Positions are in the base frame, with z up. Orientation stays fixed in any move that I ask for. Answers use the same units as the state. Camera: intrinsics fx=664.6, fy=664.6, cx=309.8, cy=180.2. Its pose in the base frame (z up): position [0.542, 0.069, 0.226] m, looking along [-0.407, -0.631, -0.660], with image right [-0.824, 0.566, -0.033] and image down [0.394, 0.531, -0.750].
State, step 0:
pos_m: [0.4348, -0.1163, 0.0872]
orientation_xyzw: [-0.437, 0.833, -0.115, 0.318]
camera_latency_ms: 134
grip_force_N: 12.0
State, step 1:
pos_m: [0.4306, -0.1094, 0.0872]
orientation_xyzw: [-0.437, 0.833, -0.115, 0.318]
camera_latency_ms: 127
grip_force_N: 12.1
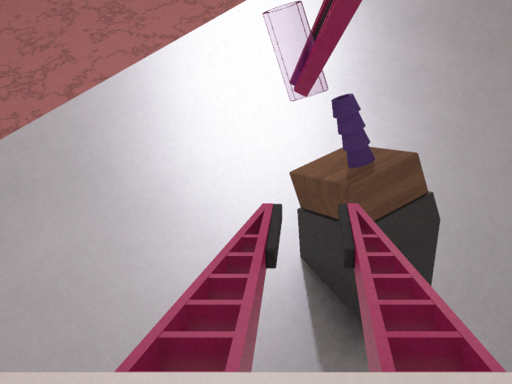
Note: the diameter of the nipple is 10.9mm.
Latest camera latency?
127 ms
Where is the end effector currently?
[0.4306, -0.1094, 0.0872]
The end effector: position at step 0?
[0.4348, -0.1163, 0.0872]
